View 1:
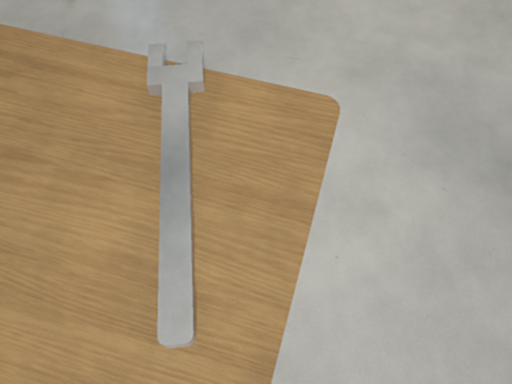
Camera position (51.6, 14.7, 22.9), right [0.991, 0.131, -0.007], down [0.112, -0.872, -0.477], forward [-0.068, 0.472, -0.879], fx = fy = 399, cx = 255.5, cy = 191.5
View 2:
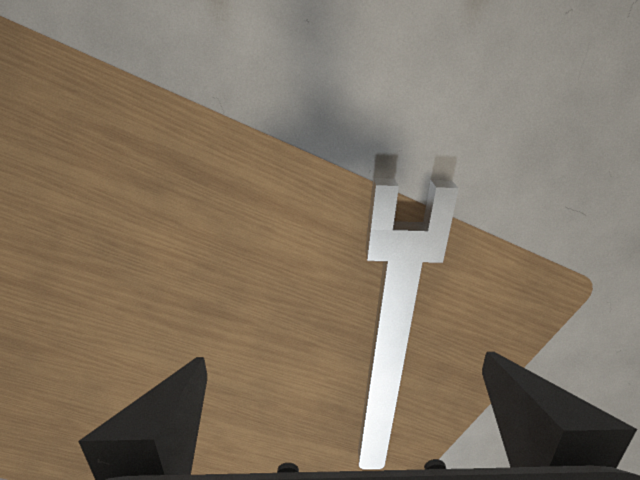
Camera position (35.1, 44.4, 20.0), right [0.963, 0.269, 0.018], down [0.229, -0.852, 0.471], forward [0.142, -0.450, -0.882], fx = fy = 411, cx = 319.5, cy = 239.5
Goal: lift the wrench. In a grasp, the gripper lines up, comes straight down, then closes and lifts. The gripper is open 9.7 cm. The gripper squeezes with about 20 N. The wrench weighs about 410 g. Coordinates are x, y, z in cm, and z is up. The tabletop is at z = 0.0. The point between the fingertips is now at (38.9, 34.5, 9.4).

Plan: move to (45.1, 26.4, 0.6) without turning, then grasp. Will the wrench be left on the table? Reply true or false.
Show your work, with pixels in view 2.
Open fingertips: (314, 373) and (464, 370)
Their height above the table: 0.6 cm
Way in: clear.
The fingers overlap it by 0.5 cm from their tips.
Width at the pads: 1.8 cm
Once gripped, the pads press on it head-on.
Weight: about 410 g
Center of mass: (390, 338), 2.7 cm horizontally from the middle of where it's gripped
The pads can hold that.
Answer: false
